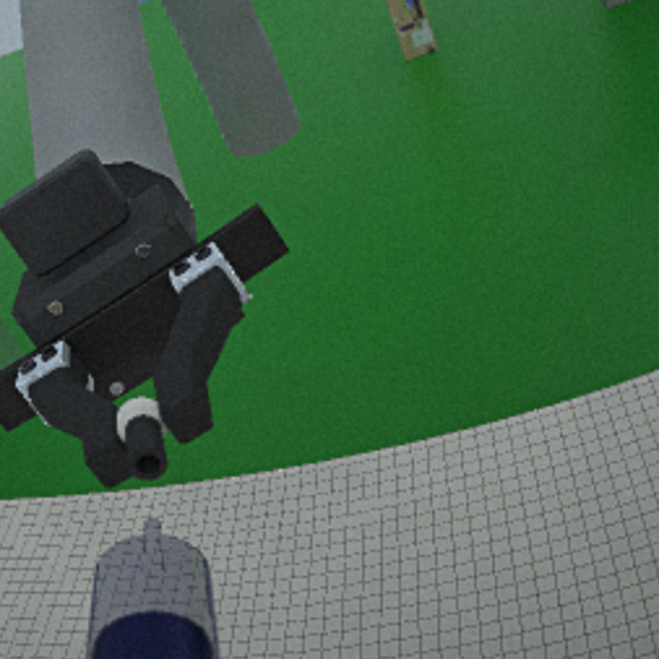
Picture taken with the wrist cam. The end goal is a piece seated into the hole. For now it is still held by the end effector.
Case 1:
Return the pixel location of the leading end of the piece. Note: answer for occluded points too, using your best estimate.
(152, 523)
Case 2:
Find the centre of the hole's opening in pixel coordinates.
(147, 464)
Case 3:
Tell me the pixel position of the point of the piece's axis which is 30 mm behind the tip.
(152, 621)
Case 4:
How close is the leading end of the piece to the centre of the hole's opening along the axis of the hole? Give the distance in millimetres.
18.3 mm
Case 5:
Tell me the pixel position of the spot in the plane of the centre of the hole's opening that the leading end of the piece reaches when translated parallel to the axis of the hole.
(145, 476)
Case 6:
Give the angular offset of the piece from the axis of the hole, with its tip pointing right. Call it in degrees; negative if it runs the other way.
4
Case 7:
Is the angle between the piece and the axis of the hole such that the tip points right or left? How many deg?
right, 4°
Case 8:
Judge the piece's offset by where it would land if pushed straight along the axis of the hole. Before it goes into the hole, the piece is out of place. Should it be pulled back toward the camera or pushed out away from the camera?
Pulled back
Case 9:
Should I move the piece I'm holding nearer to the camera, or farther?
I should move it nearer.
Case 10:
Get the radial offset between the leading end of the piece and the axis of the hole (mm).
3.1 mm
